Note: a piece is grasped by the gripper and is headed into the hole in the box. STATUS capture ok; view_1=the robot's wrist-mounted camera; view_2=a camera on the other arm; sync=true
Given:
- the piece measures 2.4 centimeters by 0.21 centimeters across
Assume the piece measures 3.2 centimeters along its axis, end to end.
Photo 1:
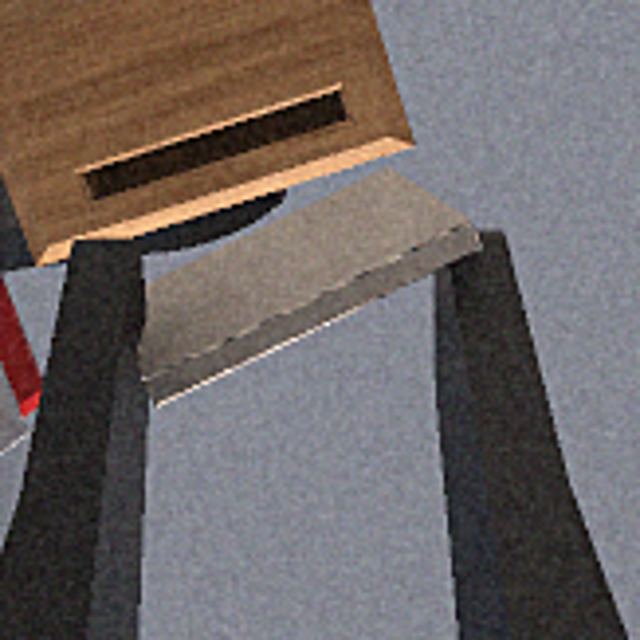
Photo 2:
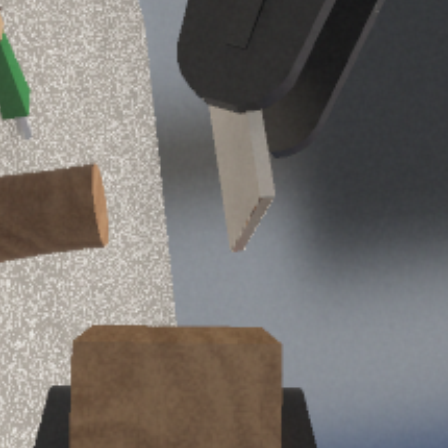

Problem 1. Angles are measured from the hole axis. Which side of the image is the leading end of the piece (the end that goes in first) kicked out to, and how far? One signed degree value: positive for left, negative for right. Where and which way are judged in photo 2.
-8°

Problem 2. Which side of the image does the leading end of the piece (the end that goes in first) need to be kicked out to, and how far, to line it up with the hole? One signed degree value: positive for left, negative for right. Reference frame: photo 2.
8°

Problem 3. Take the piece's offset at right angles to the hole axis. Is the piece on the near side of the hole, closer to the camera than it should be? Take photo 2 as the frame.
No

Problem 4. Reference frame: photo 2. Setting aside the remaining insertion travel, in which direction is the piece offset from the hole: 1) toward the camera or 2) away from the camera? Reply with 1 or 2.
2

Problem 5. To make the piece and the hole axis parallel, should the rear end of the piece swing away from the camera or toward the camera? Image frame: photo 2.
Toward

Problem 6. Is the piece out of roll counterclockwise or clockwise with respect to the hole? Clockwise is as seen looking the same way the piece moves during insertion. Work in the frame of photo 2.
Counterclockwise

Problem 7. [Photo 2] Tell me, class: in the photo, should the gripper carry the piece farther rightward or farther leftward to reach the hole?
It should carry it farther leftward.

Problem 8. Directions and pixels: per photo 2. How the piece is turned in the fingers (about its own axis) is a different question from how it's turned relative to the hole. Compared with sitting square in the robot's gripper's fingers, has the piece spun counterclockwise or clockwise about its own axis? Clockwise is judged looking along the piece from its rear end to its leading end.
Counterclockwise

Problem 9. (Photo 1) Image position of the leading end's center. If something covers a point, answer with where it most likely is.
(264, 239)

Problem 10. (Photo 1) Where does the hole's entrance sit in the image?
(215, 147)

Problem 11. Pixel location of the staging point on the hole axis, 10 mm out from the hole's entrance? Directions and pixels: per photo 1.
(216, 177)

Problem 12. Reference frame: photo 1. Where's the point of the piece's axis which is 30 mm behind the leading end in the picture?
(310, 308)

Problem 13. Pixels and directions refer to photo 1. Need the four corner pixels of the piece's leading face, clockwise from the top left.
(130, 291), (388, 166), (398, 188), (141, 313)

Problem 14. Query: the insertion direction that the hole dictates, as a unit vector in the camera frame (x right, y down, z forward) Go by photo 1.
[-0.06, -0.24, 0.97]

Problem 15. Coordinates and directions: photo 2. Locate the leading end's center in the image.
(251, 227)

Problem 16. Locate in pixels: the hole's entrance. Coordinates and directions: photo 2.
(220, 340)

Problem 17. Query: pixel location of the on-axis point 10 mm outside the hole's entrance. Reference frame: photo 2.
(220, 269)

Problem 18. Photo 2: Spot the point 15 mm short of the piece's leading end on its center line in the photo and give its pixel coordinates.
(236, 133)

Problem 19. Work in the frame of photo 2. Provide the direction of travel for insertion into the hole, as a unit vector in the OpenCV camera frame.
[-0.01, 1.00, -0.09]

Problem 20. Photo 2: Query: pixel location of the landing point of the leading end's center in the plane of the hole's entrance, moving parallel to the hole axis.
(250, 342)

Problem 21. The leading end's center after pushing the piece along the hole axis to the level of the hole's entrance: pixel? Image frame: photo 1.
(258, 183)

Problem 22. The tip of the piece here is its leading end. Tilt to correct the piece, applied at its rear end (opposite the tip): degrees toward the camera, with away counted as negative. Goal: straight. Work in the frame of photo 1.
-9°

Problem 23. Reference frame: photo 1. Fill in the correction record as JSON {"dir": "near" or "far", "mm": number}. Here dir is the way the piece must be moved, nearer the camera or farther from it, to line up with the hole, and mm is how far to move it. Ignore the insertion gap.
{"dir": "near", "mm": 3.8}

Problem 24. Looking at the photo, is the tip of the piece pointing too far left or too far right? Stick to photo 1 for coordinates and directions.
It's pointing too far left.

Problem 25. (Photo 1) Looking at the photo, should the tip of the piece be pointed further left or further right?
It should be pointed further right.
